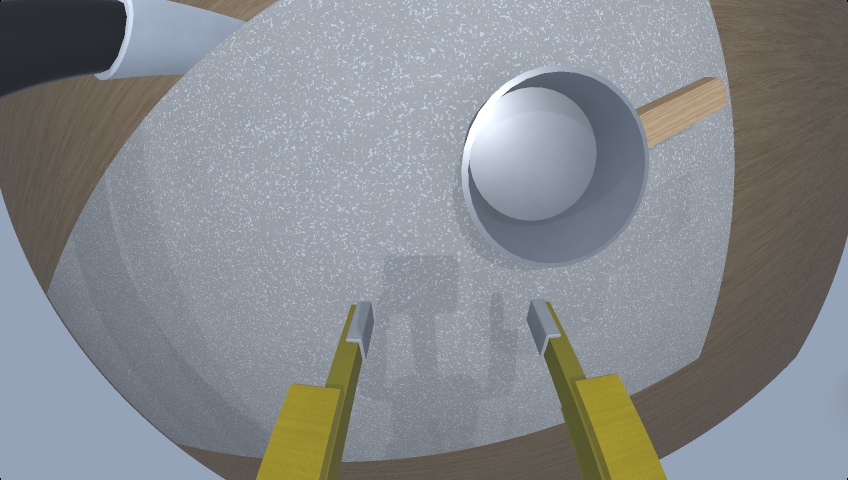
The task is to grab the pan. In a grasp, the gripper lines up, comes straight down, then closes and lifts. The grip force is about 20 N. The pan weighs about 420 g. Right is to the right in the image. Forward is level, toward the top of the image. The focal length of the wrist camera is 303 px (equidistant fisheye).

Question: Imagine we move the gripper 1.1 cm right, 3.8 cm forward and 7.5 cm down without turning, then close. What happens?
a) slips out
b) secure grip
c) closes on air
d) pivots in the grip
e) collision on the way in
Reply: d

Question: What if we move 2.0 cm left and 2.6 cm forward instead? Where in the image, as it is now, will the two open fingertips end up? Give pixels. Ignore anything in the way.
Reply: (323, 263) and (494, 262)

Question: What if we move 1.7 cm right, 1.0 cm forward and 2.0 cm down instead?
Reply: (411, 272) and (551, 269)

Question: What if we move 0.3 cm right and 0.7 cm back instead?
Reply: (379, 323) and (530, 320)

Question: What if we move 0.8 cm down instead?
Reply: (375, 301) and (523, 299)
